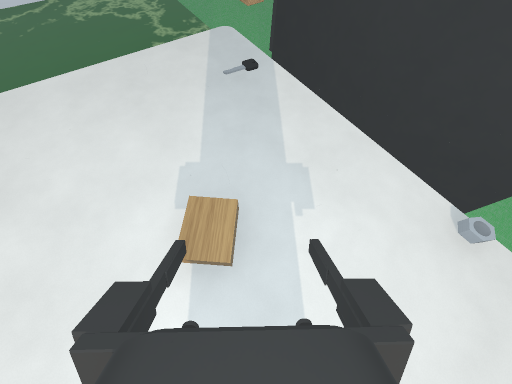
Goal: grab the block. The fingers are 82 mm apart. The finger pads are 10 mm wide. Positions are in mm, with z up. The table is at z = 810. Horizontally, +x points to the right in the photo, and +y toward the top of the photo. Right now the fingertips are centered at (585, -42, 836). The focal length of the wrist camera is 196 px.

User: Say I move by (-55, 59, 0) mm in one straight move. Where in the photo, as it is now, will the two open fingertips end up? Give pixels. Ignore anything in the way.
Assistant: (126, 169) and (231, 170)

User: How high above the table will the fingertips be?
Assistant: 26 mm

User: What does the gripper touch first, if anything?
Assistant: Nothing

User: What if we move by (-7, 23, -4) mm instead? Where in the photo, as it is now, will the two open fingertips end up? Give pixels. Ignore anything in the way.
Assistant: (183, 215) and (294, 215)

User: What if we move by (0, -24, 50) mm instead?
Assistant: (138, 282) and (351, 279)

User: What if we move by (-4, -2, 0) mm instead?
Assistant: (179, 248) and (303, 247)

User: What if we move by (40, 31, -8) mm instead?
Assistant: (247, 207) and (351, 207)
